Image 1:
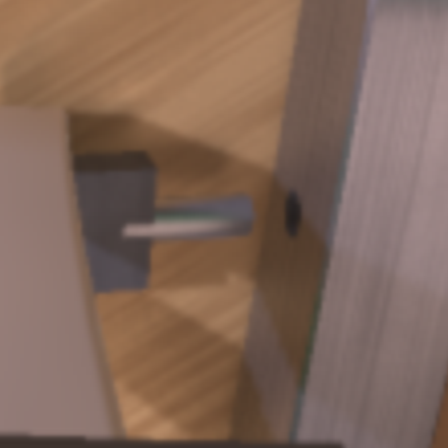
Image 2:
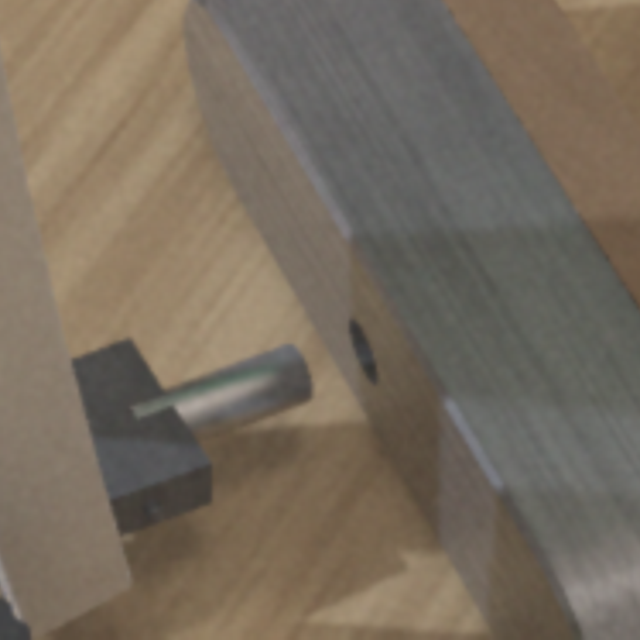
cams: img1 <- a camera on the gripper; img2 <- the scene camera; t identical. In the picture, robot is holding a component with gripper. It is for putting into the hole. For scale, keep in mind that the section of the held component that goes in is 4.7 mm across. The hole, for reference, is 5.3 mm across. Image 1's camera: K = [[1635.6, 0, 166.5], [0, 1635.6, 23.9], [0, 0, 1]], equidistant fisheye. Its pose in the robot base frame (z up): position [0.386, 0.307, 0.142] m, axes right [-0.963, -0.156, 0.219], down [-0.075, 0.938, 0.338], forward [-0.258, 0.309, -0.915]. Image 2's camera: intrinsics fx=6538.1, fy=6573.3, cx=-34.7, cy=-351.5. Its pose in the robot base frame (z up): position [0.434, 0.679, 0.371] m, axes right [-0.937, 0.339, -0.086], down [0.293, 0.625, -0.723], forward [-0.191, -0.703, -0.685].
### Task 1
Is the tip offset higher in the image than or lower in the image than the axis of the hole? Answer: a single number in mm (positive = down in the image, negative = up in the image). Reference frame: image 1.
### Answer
0.1
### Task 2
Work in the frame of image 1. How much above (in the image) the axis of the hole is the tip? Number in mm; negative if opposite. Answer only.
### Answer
-0.1
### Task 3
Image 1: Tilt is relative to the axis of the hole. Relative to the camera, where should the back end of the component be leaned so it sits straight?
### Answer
Away from the camera
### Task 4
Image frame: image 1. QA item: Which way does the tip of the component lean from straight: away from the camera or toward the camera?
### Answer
The tip leans 2° away from the camera.
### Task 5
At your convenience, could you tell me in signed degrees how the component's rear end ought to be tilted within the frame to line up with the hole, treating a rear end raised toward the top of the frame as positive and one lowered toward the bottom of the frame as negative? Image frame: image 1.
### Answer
+4°
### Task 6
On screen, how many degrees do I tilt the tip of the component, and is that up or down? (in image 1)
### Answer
4°, down
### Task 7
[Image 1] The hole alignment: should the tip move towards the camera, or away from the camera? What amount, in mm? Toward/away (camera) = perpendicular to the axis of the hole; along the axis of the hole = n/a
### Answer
Away, 0.2 mm
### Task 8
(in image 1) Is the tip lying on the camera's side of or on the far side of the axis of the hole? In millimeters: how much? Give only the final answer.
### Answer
Camera's side, 0.2 mm
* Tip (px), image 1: [246, 214]
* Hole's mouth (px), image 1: [292, 213]
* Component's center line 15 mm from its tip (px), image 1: [106, 222]
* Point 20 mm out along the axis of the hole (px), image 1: [106, 210]
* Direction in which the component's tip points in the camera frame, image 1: [0.96, -0.03, 0.29]
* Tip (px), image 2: [300, 372]
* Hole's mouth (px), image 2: [363, 351]
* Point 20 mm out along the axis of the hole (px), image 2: [117, 441]
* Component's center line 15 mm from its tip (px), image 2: [119, 438]
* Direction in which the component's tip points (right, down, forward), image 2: [0.91, -0.29, 0.29]
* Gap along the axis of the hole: 5.2 mm
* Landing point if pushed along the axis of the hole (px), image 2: [363, 349]
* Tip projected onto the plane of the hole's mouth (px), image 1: [293, 214]
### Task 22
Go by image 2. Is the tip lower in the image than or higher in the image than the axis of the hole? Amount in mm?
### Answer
Higher, 0.2 mm
